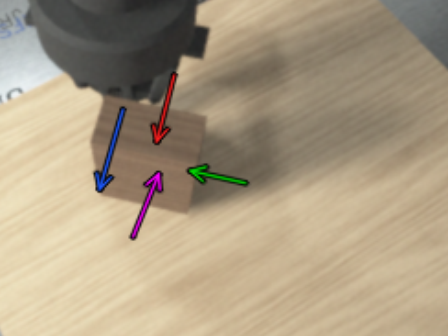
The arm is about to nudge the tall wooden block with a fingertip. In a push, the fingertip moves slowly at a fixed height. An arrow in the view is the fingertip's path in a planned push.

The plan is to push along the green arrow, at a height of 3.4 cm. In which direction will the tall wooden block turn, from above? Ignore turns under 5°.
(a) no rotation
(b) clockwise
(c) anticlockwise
a
